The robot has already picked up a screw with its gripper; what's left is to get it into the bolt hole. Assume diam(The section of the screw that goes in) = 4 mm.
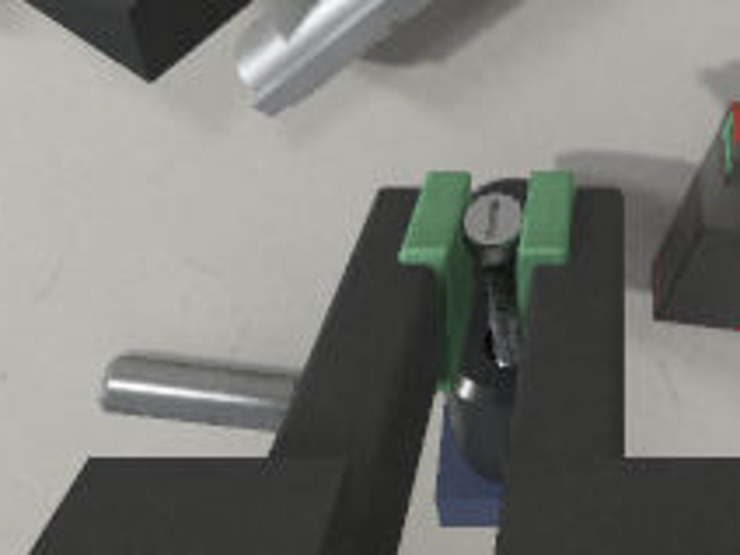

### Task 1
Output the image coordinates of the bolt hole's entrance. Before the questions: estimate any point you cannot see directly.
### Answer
(503, 343)
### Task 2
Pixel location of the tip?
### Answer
(510, 354)
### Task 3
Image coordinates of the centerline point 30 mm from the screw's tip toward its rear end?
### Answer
(493, 224)
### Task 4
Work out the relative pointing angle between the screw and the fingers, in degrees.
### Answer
62.6 degrees
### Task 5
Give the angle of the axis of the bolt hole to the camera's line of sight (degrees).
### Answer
29.1 degrees
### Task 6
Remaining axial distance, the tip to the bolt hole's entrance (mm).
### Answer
1 mm
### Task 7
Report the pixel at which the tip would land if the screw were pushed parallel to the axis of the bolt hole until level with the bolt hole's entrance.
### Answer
(510, 358)
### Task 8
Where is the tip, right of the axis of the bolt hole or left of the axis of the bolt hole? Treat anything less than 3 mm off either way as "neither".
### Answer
neither
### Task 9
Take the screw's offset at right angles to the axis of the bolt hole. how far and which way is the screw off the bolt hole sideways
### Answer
1 mm right
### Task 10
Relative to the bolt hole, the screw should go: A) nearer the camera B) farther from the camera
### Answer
B
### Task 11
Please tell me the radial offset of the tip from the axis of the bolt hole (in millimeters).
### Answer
2 mm
